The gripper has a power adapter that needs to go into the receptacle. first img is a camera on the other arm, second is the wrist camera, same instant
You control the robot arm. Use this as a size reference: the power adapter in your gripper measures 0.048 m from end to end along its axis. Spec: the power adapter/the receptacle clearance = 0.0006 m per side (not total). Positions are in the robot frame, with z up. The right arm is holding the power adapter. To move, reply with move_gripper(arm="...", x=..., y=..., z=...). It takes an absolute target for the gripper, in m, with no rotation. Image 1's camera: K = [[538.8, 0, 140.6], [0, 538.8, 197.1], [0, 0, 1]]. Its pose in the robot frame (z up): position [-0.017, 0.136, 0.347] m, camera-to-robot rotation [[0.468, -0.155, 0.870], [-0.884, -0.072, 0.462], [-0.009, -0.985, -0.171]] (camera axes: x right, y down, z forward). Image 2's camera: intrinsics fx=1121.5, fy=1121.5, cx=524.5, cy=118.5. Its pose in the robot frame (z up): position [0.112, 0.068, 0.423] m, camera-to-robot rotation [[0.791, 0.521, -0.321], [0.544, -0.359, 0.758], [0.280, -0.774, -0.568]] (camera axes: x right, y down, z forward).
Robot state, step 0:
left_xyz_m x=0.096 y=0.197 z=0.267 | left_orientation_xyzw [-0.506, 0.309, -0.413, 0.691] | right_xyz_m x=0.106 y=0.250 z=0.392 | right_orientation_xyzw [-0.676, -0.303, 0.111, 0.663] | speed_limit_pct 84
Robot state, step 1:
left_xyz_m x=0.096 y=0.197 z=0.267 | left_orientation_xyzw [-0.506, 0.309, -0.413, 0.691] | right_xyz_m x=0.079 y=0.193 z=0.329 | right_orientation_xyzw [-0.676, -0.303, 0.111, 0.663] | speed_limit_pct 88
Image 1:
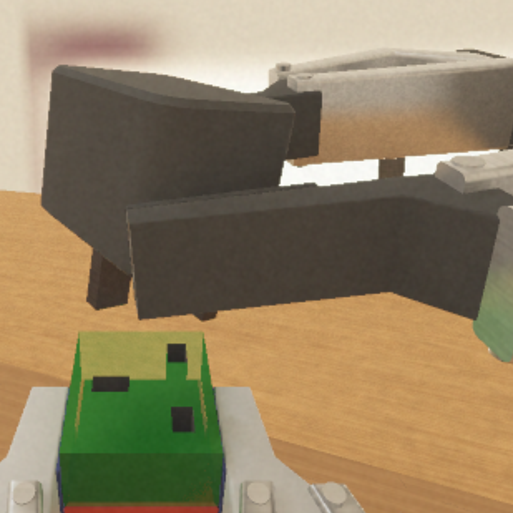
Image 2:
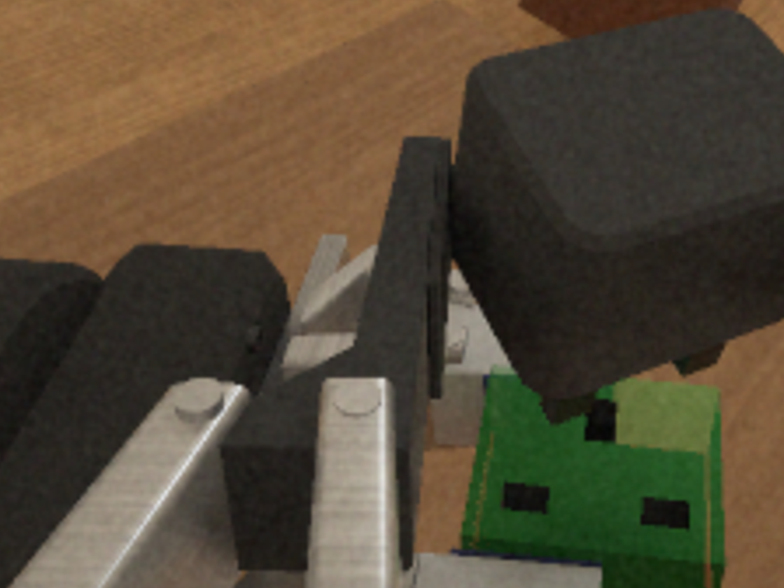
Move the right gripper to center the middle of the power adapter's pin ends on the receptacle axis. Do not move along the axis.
move_gripper(arm="right", x=0.081, y=0.193, z=0.329)
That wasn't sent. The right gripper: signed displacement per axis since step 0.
x=-0.027 y=-0.057 z=-0.063
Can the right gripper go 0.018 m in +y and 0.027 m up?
move_gripper(arm="right", x=0.079, y=0.211, z=0.356)
